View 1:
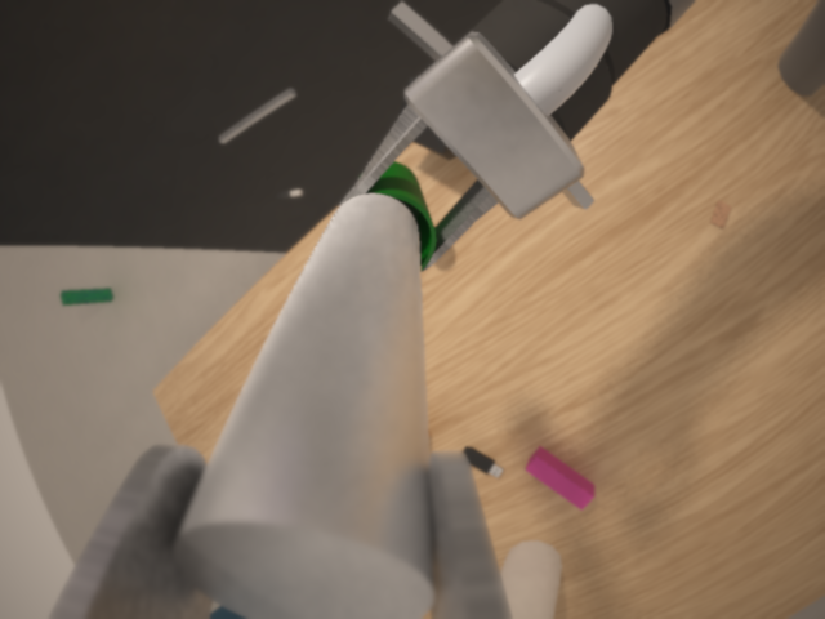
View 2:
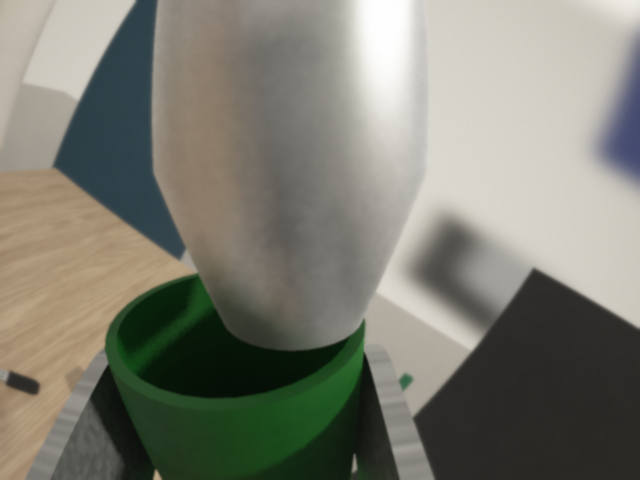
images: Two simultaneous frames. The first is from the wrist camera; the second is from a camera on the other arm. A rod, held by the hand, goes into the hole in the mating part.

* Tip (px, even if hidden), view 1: (376, 221)
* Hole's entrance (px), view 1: (388, 240)
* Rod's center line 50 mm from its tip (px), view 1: (361, 287)
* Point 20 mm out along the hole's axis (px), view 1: (388, 261)
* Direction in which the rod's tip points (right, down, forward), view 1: [0.01, -0.47, 0.88]
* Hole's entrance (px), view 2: (232, 316)
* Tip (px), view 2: (292, 312)
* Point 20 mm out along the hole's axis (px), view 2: (217, 150)
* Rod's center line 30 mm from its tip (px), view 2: (291, 35)
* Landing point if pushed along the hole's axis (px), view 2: (293, 326)
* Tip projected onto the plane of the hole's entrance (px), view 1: (377, 220)
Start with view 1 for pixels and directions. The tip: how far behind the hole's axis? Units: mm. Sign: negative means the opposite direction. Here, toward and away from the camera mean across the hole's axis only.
-7.0
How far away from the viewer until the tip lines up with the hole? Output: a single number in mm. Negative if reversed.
7.0
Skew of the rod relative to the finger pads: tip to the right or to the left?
Right
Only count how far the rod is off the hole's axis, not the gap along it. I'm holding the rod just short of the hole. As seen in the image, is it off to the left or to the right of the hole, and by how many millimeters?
To the left, 4.0 mm
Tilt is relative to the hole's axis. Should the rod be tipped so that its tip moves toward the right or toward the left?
Its tip should move toward the left.
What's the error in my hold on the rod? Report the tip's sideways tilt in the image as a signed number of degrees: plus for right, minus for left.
3°
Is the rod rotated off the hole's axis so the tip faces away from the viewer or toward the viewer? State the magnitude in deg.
Toward, 2°
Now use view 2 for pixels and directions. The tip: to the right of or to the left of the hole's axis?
Right
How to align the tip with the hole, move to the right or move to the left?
Left
